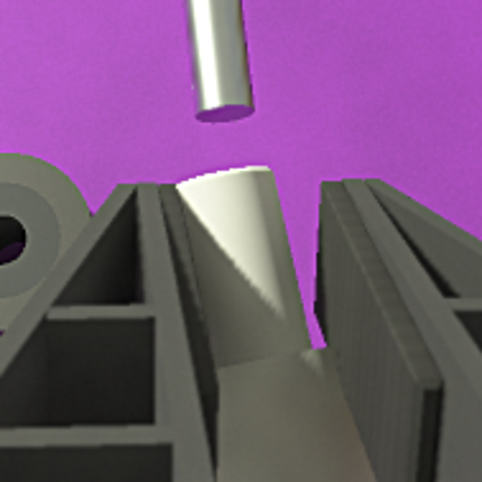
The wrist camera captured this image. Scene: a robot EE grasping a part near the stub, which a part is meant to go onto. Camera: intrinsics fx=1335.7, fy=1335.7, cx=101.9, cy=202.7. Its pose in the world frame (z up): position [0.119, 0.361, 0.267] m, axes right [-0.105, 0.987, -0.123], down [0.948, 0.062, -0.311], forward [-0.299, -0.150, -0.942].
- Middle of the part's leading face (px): (220, 179)
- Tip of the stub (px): (224, 114)
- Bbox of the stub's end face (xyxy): [195, 104, 254, 123]
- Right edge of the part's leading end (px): (272, 168)
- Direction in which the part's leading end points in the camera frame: [-0.19, -0.97, 0.15]
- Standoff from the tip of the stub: 6.9 mm
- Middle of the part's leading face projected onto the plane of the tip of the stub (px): (211, 106)

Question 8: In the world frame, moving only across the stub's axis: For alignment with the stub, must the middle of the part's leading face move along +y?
Yes

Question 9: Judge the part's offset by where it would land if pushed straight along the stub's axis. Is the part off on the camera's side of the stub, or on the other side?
the camera's side

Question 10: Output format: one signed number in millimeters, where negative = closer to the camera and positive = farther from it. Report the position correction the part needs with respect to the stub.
2.8

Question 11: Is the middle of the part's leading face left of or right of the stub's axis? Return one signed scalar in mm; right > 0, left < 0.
-1.1

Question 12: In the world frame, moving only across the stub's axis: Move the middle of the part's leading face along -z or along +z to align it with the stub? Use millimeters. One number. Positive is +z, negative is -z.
-2.8

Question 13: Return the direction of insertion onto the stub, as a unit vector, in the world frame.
[-0.98, -0.18, 0.10]

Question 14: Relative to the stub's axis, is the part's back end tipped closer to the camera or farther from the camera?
Farther

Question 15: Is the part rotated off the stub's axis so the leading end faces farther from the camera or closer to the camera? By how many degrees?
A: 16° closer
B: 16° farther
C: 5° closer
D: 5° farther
C

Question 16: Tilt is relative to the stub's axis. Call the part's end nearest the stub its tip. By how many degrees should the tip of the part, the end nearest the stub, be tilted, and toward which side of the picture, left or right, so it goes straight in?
6° to the right

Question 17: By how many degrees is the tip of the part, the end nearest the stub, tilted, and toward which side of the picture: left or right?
6° to the left

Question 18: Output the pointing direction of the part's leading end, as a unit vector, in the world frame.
[-0.94, -0.27, 0.18]

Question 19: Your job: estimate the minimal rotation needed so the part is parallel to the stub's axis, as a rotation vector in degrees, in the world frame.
[0, -5, -6]
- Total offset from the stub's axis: 3.0 mm
